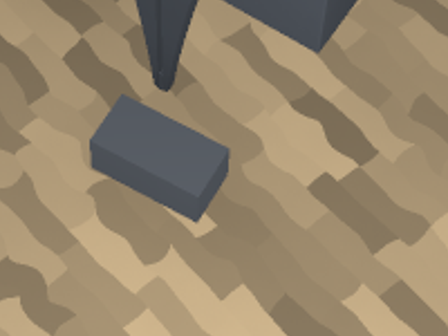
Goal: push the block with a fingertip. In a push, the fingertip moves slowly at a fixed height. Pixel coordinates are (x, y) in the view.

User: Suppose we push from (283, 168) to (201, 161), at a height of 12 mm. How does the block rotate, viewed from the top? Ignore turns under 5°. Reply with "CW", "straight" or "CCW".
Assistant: straight
